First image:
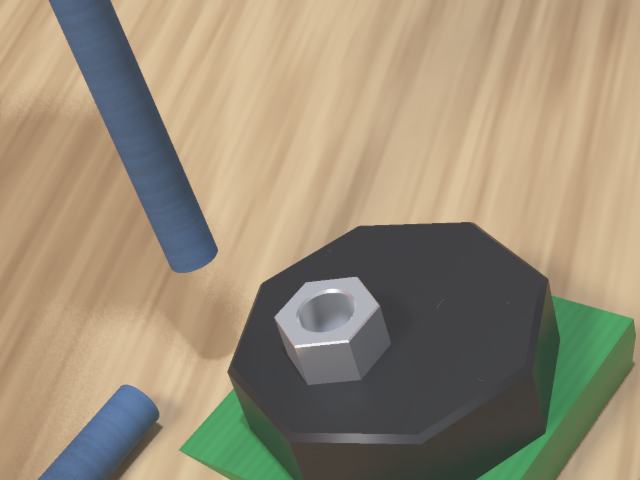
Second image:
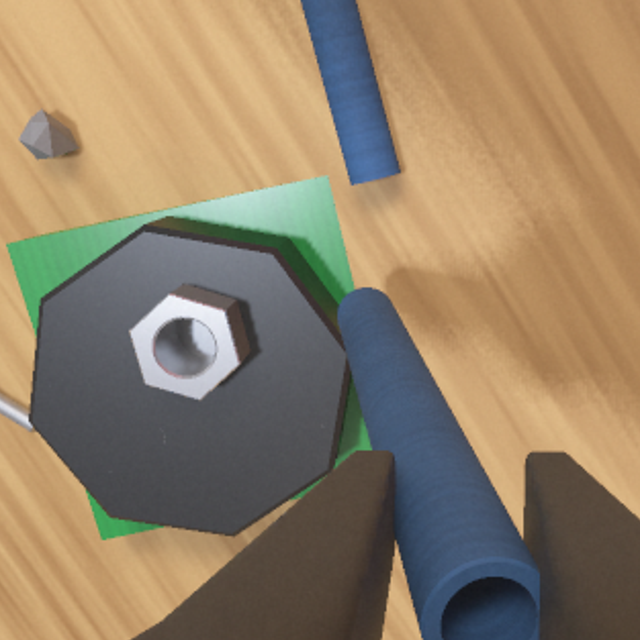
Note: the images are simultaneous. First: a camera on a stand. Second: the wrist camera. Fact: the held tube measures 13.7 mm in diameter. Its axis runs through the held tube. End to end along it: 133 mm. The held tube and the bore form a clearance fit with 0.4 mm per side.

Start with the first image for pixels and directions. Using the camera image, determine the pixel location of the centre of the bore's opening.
(326, 310)
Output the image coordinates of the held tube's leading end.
(194, 257)
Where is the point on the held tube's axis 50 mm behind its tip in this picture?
(122, 97)
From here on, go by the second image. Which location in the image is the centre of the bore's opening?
(184, 348)
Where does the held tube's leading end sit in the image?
(366, 315)
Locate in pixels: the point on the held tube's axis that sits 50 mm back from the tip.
(390, 376)
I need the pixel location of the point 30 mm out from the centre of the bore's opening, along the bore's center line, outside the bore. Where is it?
(148, 382)
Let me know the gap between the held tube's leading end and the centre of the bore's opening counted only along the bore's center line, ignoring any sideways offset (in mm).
3.0 mm
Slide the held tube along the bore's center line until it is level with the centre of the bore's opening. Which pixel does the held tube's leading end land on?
(367, 312)
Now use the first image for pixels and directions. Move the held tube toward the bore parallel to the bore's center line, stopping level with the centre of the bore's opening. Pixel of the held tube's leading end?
(197, 266)
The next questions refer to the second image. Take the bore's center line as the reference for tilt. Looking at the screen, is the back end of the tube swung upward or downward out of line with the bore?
downward
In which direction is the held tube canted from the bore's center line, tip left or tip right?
left
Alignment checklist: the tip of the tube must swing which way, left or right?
right
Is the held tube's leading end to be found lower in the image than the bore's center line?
no
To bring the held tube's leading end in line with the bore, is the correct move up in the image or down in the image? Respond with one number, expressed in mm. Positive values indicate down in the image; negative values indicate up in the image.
8.3
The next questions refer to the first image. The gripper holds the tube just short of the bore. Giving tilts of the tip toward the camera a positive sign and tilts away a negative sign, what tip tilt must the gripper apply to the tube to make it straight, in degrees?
-8°
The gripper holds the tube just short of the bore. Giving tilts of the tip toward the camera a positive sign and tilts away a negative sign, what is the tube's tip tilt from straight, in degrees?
+8°
